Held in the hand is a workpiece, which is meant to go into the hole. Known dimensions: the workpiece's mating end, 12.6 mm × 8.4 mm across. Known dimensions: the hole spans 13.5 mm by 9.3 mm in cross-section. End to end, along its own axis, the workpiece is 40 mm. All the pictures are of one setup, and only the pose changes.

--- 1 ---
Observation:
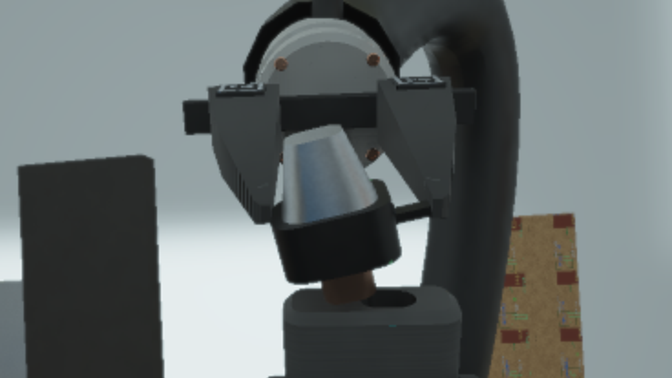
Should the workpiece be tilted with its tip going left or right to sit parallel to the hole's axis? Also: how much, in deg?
left, 12°
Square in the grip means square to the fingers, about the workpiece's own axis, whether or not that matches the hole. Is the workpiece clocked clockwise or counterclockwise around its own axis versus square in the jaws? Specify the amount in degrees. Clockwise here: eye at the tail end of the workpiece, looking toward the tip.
0°
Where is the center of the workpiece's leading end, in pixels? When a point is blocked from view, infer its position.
(350, 294)
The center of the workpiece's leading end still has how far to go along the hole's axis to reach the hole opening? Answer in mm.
1.4 mm

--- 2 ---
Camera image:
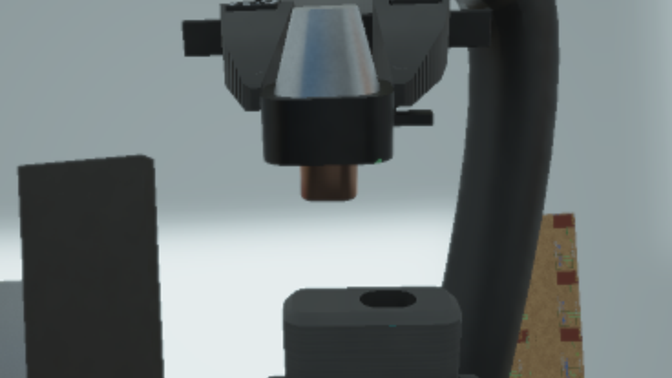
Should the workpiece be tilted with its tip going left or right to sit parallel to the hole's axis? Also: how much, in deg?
0°
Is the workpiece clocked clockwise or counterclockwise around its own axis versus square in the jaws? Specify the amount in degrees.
0°
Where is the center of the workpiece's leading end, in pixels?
(329, 196)
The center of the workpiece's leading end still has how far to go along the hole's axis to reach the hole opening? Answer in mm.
26.9 mm

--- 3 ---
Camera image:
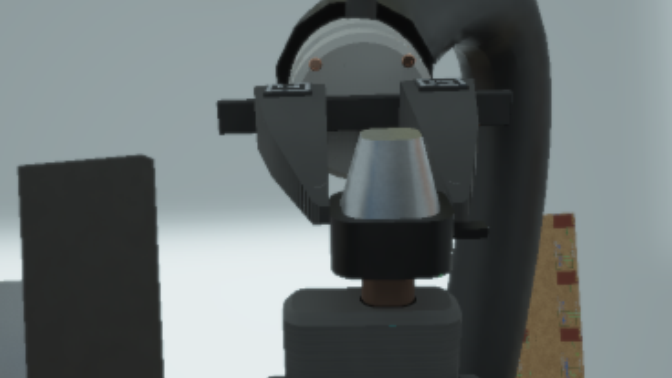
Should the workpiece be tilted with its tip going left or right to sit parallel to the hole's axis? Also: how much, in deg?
0°
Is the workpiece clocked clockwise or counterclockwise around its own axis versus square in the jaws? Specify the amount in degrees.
0°
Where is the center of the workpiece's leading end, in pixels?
(387, 298)
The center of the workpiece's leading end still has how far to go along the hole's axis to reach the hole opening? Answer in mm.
0.1 mm
